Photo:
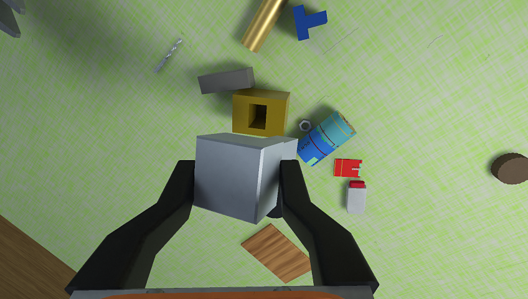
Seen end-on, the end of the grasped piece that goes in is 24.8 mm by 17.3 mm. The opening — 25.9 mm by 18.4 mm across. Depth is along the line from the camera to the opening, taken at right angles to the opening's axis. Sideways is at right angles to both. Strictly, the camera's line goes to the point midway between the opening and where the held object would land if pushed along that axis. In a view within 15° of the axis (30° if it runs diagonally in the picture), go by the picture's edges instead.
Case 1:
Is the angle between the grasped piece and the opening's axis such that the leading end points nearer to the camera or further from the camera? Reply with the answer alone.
Further
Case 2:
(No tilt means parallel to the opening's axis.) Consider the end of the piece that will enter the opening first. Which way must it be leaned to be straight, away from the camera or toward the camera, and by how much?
Toward the camera, 9°
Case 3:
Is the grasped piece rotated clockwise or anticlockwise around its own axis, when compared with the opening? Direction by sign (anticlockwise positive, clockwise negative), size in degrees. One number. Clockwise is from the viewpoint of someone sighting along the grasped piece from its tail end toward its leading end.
2
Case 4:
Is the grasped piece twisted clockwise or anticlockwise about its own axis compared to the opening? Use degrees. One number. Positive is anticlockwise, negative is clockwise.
2
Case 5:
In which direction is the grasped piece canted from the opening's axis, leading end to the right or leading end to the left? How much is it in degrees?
Right, 18°
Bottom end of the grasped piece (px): (285, 152)
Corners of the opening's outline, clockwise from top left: (249, 103), (266, 105), (265, 129), (248, 127)
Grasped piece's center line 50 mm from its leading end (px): (259, 164)
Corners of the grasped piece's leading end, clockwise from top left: (277, 135), (298, 138), (294, 170), (273, 165)
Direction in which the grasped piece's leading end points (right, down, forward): [0.38, -0.12, 0.92]
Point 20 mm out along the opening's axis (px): (252, 122)
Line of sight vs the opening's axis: 21°
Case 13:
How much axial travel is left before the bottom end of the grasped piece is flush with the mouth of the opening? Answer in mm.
Hard to tell from this far: probably 50 to 76 mm. A closer look would help.
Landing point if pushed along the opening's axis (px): (292, 126)
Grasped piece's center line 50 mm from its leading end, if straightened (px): (276, 187)
